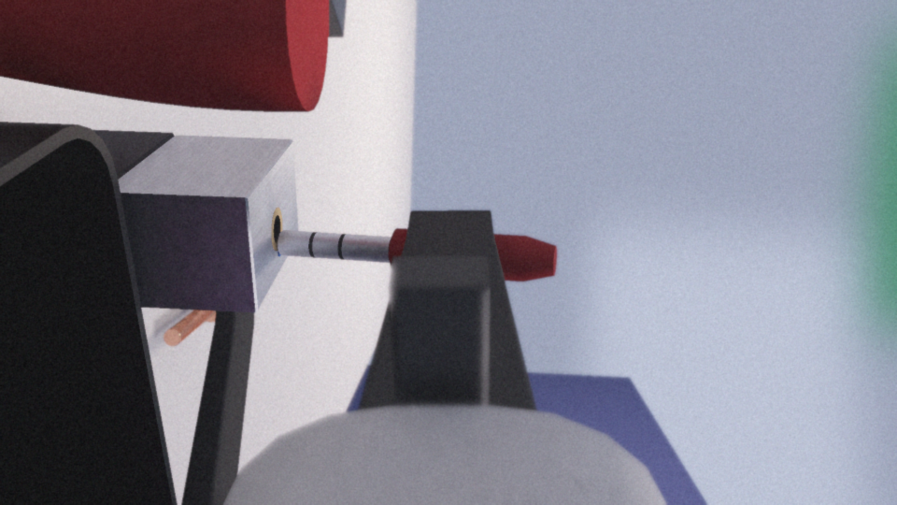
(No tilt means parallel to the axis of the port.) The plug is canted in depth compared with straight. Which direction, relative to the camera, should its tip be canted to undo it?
Toward the camera
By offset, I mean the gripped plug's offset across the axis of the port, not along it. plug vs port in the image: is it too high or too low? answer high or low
low
